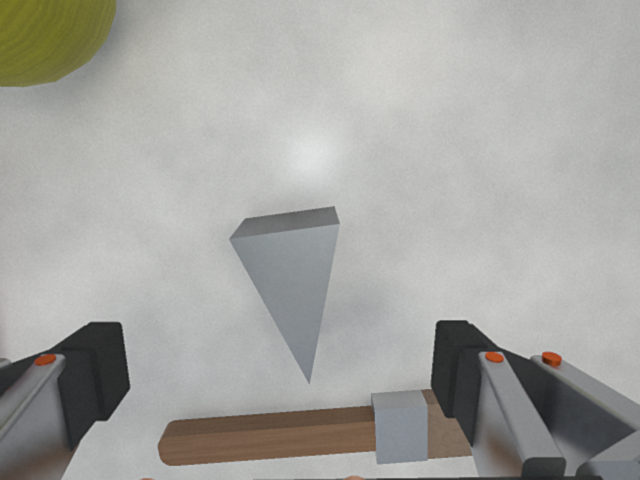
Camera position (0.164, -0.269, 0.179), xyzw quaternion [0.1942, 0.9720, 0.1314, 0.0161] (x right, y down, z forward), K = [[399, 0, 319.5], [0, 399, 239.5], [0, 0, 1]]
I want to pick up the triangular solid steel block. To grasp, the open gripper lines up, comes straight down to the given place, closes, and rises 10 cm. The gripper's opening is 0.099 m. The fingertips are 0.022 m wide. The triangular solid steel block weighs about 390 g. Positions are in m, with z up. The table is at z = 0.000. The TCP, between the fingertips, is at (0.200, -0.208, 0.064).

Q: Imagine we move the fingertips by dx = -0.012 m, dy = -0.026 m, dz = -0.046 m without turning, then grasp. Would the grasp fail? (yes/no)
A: no
